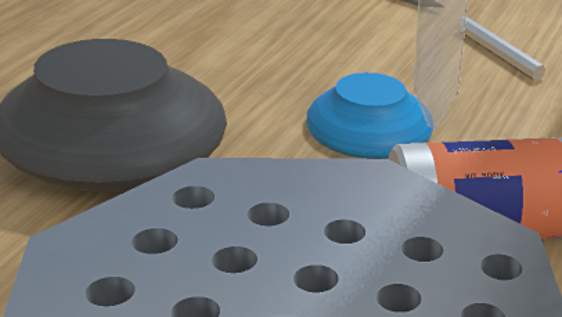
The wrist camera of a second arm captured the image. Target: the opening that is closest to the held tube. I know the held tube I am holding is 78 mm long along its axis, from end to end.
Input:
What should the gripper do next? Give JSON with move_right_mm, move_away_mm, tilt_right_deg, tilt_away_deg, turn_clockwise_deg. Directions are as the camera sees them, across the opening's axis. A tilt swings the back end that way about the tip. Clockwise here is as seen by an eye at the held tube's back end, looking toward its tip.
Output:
{"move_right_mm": -0.4, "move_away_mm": 2.8, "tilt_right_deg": 0, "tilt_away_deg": 0, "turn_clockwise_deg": 0}
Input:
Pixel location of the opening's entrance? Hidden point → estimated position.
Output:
(422, 249)
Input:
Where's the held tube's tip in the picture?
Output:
(433, 125)
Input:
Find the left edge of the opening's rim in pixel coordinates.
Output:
(401, 247)
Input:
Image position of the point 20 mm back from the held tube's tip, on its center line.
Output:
(438, 61)
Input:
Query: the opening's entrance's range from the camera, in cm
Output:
30.0 cm
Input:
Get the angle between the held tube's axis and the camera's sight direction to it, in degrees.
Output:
62
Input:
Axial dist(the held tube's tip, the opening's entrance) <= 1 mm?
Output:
no
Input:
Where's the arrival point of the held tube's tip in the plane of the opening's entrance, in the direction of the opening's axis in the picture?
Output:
(423, 254)
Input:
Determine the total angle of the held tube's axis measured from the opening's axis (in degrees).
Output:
0
